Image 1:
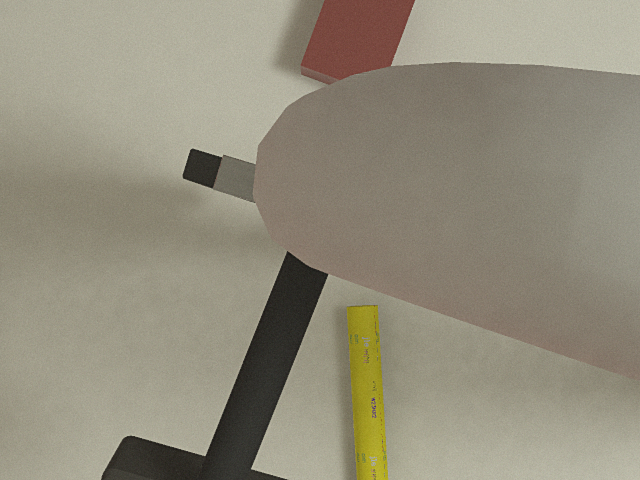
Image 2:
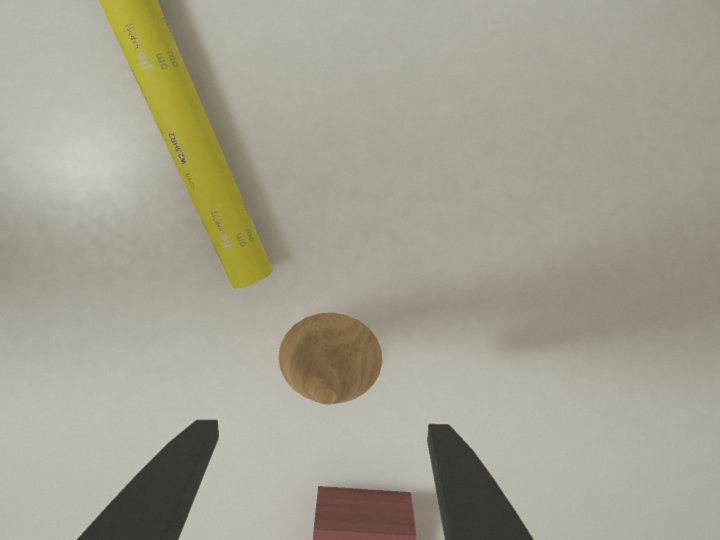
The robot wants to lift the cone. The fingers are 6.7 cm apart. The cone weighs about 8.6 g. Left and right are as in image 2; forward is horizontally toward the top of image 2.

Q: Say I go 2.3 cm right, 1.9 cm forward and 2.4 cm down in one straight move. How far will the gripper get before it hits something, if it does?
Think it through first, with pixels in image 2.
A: Path of the gripper's tip: (323, 430) to (392, 342)
Height above the table: 4.6 cm to 2.2 cm
Nothing is in the way.
Answer: All the way
